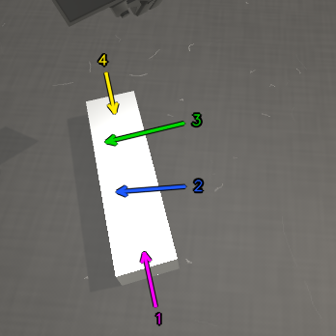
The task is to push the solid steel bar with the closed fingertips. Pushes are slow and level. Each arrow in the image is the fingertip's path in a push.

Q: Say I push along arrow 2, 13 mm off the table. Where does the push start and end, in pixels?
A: From [184, 186] to [117, 191]

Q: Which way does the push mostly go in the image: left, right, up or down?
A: left

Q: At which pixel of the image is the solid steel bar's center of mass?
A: [128, 177]

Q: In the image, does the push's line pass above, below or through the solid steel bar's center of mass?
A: Below it

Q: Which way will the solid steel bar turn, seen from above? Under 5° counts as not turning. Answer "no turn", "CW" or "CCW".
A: CW
